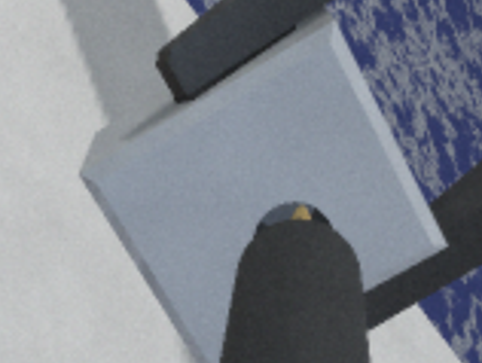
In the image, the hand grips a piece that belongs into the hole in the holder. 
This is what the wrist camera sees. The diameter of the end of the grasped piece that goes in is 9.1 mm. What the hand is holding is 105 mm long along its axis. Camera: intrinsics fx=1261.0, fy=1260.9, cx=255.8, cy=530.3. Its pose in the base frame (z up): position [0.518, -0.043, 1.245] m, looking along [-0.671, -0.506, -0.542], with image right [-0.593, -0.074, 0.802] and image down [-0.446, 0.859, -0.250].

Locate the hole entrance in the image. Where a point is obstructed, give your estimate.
(294, 242)
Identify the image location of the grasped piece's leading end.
(301, 212)
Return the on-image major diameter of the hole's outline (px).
82
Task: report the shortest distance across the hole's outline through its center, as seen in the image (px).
79
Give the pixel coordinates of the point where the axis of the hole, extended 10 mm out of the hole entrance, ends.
(298, 261)
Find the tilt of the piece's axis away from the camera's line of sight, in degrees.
14
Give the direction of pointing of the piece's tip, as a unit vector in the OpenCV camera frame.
[0.04, -0.48, 0.88]
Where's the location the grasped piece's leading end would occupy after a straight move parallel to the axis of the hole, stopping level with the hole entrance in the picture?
(298, 199)
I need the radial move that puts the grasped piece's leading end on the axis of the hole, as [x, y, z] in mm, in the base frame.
[-4.5, 3.6, -3.7]
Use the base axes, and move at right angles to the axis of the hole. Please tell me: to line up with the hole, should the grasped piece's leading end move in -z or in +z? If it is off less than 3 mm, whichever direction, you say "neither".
-z
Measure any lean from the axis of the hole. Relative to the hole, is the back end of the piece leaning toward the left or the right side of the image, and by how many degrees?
Toward the left side, 4 degrees
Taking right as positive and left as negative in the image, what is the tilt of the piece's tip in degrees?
4°
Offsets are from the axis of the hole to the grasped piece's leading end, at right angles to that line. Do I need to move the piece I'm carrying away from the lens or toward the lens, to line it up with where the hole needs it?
I need to move it away from the lens.
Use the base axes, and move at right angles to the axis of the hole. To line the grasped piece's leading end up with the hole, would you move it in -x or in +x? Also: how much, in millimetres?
4.5 mm -x
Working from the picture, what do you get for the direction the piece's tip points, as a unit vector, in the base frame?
[-0.40, -0.86, -0.32]
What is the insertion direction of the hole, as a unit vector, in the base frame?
[-0.36, -0.85, -0.38]
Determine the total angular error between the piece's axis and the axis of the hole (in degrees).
4
